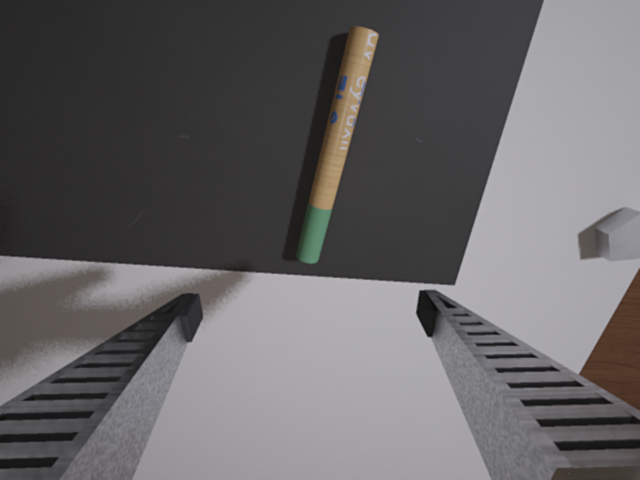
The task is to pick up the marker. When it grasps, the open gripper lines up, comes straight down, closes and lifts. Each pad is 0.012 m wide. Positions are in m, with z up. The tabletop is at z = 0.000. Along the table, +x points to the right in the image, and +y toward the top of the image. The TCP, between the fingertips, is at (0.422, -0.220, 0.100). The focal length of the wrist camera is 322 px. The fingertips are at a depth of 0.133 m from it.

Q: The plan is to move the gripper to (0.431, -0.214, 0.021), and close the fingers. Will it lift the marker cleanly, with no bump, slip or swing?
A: No
